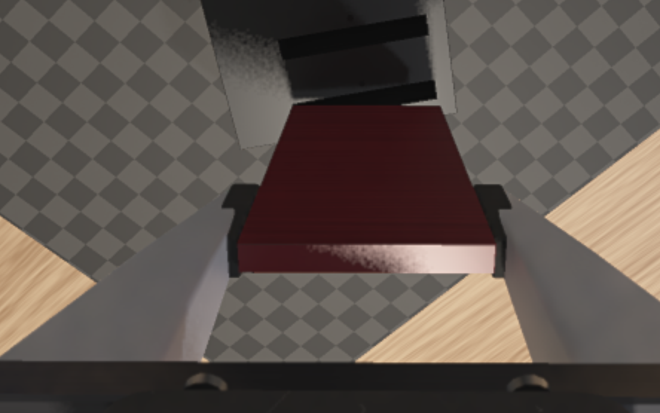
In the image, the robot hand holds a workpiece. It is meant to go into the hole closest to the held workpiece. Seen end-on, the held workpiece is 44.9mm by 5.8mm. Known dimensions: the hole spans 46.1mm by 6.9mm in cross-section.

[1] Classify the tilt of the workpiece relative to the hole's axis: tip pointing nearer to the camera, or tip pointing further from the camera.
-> Further

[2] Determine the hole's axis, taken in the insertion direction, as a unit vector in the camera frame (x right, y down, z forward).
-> [-0.04, -0.36, 0.93]

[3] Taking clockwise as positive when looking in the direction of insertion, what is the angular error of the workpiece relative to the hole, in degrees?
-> 9°

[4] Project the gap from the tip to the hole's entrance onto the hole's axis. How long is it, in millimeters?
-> 10 mm

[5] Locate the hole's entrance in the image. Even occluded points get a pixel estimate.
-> (365, 101)

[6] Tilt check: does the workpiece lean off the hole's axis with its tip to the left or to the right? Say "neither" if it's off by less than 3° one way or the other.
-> neither

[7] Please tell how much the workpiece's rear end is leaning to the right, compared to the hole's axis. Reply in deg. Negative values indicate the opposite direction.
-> -2

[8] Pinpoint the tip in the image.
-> (366, 114)

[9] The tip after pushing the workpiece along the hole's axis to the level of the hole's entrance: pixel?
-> (364, 101)

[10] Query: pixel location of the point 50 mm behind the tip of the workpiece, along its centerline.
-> (366, 182)
